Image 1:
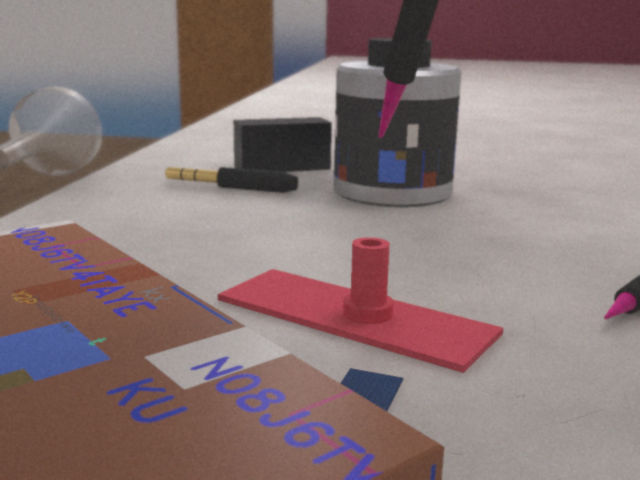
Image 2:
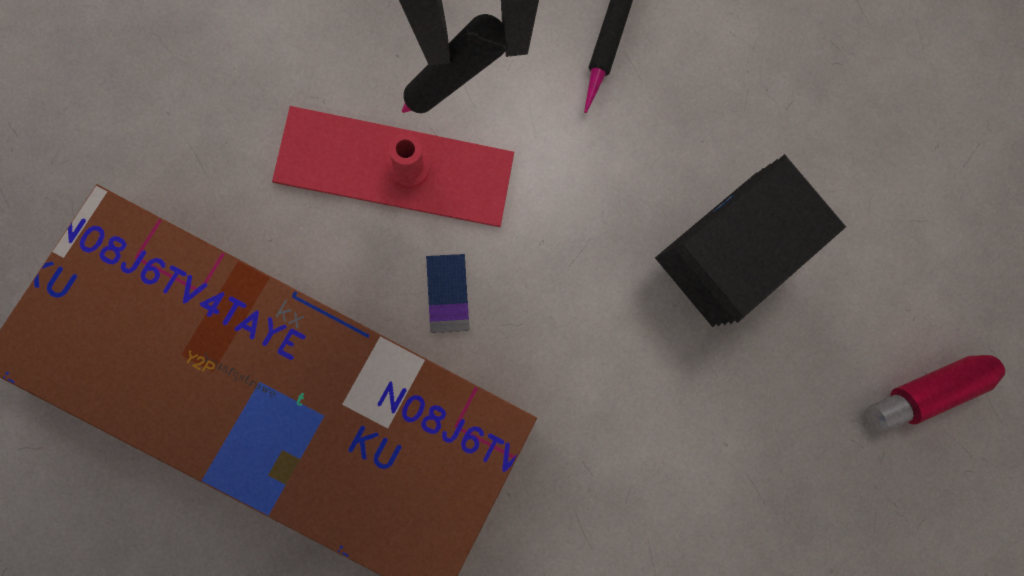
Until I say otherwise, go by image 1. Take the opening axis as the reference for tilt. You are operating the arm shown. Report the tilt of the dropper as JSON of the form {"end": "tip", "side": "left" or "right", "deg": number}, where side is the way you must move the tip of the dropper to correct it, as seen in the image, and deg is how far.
{"end": "tip", "side": "right", "deg": 13}

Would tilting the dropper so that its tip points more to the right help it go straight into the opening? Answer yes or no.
yes

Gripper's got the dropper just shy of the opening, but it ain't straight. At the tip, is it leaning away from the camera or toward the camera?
Away

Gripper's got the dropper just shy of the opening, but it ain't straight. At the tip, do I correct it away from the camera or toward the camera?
Toward

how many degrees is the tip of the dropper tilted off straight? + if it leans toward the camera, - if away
-15°

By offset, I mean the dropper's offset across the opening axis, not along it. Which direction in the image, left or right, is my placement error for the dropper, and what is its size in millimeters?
Right, 1.5 mm

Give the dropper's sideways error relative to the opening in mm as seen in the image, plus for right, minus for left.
+1.5 mm

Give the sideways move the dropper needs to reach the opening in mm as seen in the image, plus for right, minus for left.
-1.5 mm
